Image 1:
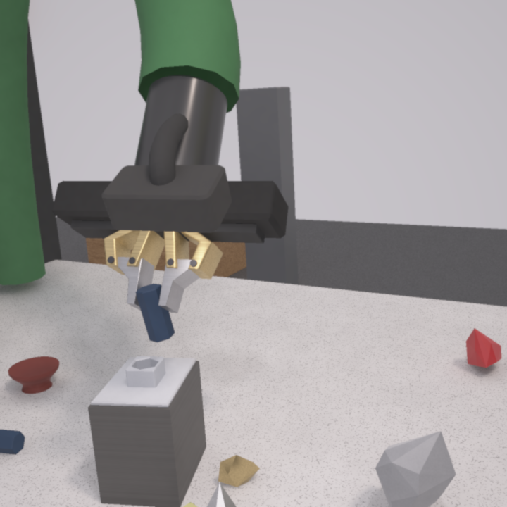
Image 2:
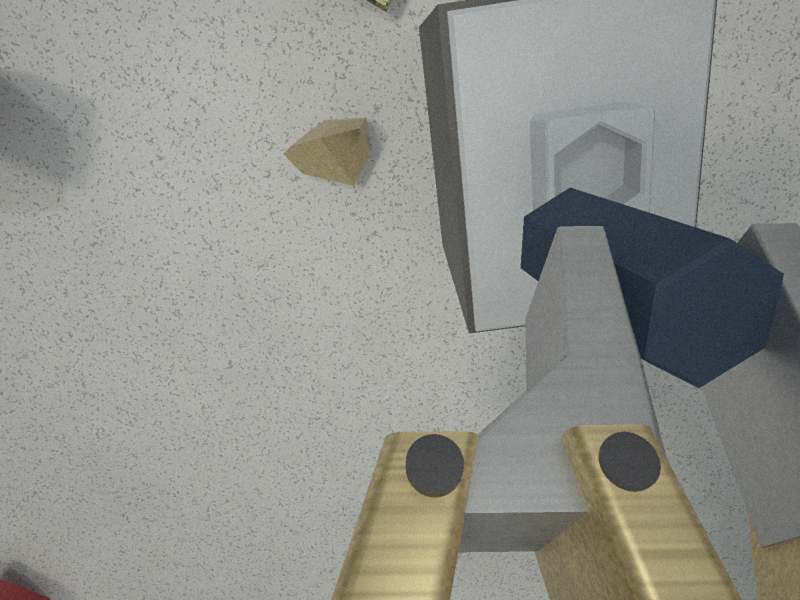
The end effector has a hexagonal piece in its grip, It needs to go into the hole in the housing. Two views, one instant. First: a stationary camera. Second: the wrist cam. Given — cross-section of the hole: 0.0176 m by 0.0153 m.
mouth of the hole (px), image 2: x=599, y=175
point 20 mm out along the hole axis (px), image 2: x=649, y=201
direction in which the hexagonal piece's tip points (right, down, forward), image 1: [0.23, 0.94, 0.25]
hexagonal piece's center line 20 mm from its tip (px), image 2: x=637, y=277

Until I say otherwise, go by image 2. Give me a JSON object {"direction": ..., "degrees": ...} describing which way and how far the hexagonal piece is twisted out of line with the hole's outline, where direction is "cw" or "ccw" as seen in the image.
{"direction": "cw", "degrees": 7}

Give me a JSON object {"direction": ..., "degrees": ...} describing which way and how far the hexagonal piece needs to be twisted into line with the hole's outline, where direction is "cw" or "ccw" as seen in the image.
{"direction": "ccw", "degrees": 7}
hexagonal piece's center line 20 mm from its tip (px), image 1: x=154, y=308
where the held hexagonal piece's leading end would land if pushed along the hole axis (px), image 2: x=538, y=214
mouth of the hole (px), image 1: x=145, y=363
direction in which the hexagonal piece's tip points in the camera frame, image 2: [-0.18, -0.34, 0.92]

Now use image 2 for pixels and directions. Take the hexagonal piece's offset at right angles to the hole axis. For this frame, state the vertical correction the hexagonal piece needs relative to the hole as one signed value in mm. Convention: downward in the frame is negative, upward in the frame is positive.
+7.1 mm

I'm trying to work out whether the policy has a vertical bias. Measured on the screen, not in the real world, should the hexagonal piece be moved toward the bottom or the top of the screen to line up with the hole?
Top
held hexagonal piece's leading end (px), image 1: x=162, y=337

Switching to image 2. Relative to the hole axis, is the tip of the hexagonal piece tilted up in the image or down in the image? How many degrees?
3 degrees down

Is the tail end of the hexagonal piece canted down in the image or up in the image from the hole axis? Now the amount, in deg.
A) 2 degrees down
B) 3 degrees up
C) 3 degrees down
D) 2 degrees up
B
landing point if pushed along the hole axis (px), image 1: x=164, y=359
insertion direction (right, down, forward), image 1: [0.06, 0.97, 0.24]
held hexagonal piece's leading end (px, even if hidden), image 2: x=563, y=239
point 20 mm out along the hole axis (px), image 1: x=141, y=333
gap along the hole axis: 15.4 mm

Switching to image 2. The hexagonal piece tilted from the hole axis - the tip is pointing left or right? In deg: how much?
9 degrees left

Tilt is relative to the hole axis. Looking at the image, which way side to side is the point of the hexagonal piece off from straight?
Left

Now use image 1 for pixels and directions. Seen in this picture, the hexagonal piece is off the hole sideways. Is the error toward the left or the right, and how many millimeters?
Toward the right, 12.5 mm
